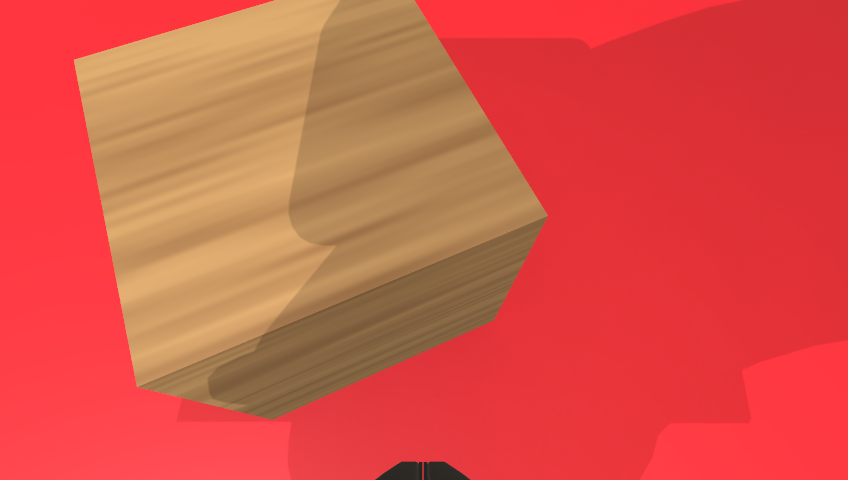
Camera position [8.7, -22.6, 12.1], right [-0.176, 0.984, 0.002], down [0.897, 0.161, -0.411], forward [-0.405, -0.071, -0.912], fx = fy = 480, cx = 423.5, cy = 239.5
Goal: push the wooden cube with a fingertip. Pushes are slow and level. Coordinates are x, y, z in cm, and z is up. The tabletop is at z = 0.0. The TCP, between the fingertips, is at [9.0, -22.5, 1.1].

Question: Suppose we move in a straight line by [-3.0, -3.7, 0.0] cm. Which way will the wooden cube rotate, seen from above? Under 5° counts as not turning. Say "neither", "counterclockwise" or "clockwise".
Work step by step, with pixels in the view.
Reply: The push goes from [423, 475] to [293, 305].
In the view, it goes mostly up.
The center of mass is at [326, 216]. Projected to the push's height, it's at [340, 250].
The push's line passes left of the center of mass.
Pushing up, left of the center of mass, turns it clockwise.
Answer: clockwise
